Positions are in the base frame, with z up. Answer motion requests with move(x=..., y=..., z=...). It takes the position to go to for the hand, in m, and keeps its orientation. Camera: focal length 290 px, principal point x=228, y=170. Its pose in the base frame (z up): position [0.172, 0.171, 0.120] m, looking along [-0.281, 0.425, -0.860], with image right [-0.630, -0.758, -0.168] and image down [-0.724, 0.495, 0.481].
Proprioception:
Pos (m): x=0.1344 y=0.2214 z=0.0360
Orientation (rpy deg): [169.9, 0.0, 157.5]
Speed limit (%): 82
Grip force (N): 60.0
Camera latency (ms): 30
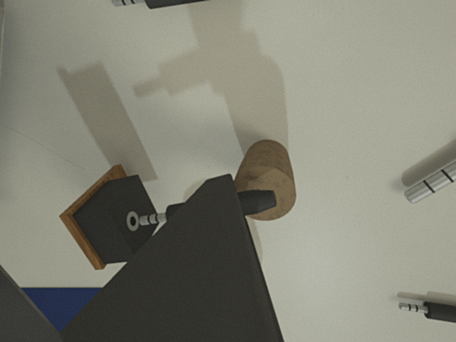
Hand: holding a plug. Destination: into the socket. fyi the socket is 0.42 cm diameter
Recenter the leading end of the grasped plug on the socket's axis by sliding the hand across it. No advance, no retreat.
move(x=0.1319, y=0.2224, z=0.0310)
